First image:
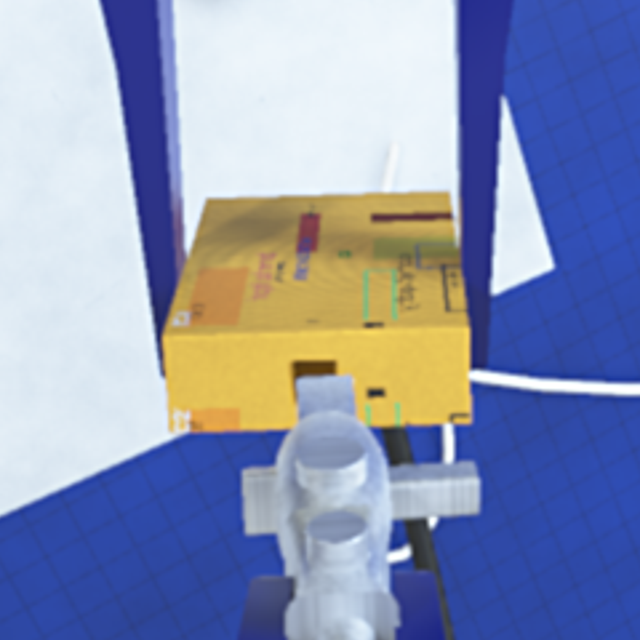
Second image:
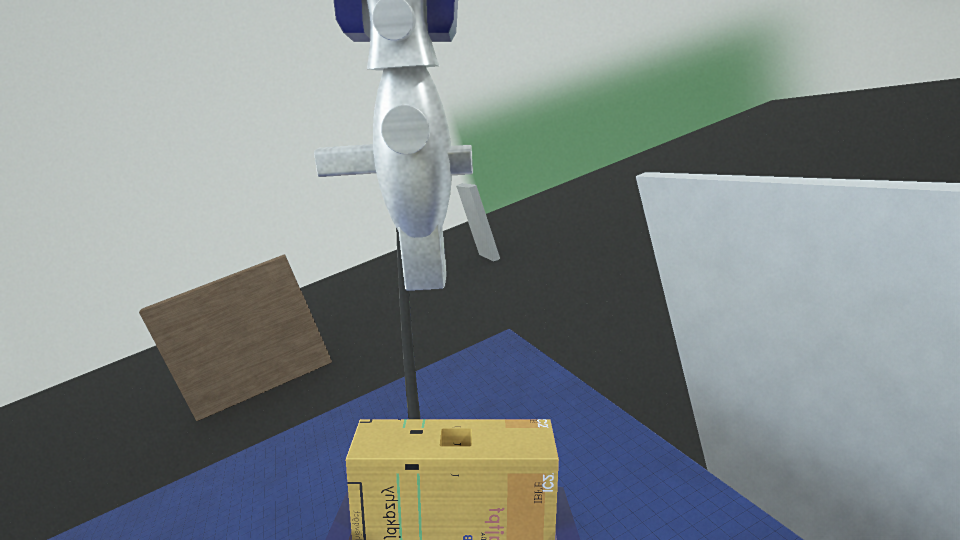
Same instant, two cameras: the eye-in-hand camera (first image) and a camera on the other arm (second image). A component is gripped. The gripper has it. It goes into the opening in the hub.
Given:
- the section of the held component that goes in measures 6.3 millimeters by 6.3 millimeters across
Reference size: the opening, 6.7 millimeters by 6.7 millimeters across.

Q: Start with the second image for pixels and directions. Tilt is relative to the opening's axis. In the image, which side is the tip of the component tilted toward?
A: Right
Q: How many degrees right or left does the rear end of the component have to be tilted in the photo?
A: 4° right.
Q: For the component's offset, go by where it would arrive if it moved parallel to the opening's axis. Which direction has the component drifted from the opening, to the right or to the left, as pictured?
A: It has drifted to the left.
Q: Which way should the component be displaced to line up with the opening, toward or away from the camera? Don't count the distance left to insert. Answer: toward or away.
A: away
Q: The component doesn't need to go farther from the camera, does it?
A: Yes, it does.
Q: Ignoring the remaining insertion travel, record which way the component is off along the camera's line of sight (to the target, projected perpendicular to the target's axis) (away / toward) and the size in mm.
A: Toward, 17.7 mm
